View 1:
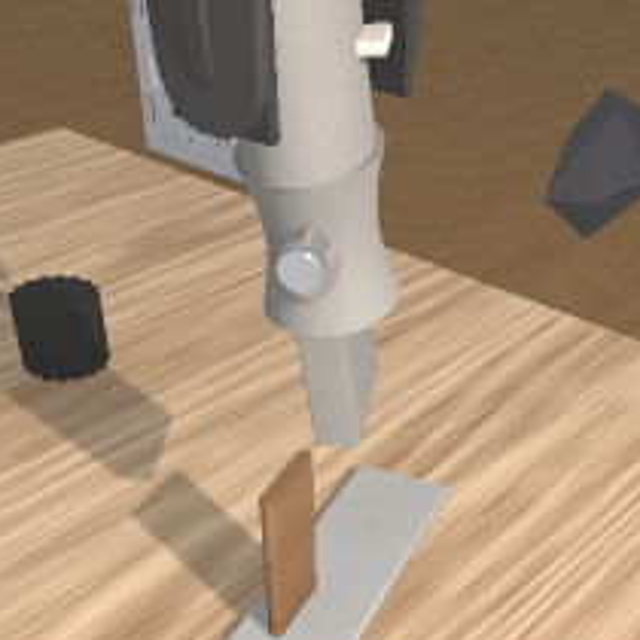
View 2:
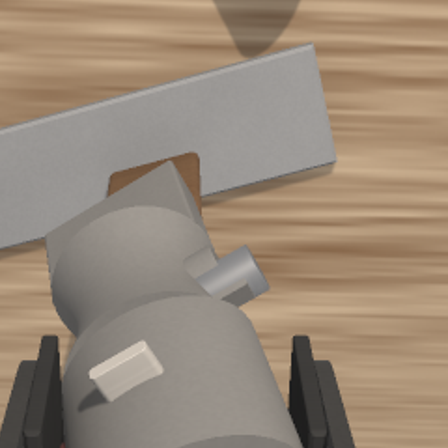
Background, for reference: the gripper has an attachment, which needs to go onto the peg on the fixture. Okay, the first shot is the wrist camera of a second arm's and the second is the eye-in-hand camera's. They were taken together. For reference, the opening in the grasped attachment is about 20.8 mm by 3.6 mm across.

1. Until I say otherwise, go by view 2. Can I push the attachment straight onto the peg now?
No. Swing the attachment's rear end 9 degrees to the left, pivoting on its leading end. Turn it 14 degrees clockwise, as seen from its rear end. Shift the attachment 6.2 mm to the right and 12.0 mm further from the camera. Then guide it straight on.
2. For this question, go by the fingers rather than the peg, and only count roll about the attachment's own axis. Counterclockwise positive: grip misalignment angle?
+29°
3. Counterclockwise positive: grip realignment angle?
-29°
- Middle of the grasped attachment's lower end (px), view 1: [348, 405]
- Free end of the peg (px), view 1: [286, 474]
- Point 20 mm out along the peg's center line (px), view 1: [282, 390]
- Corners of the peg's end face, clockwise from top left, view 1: [300, 448], [314, 452], [271, 503], [256, 499]
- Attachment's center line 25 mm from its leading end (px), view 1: [331, 291]
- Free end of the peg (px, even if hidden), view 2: [150, 238]
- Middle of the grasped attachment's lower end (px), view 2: [118, 216]
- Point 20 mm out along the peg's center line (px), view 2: [148, 283]
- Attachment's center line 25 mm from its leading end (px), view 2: [135, 283]
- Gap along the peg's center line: 19.3 mm
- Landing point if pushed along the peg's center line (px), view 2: [123, 176]
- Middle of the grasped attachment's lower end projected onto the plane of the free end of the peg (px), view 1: [349, 486]
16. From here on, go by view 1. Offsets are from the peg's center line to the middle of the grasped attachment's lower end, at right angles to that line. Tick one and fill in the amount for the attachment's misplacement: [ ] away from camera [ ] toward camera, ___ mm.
Toward camera, 4.5 mm
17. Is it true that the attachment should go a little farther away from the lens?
Yes
